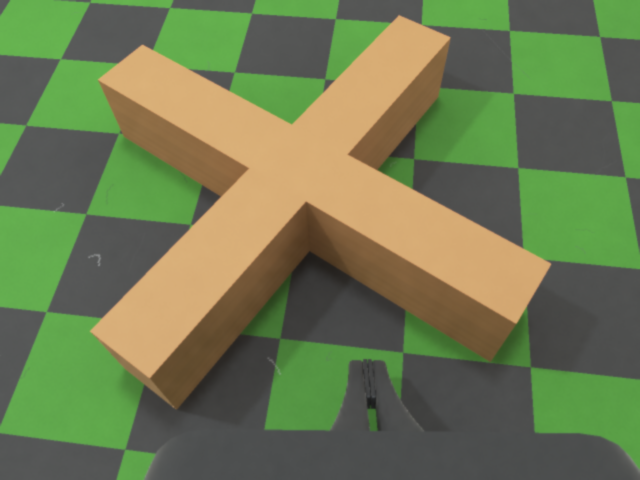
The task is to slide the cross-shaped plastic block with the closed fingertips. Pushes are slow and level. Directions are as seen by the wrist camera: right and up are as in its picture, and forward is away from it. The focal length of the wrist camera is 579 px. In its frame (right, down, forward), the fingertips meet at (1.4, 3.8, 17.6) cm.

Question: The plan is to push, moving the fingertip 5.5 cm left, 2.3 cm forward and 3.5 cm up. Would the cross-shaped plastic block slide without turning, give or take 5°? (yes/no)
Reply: no

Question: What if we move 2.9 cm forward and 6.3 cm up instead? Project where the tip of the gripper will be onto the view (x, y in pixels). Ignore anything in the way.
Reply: (360, 169)

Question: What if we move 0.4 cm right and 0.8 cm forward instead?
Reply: (376, 359)
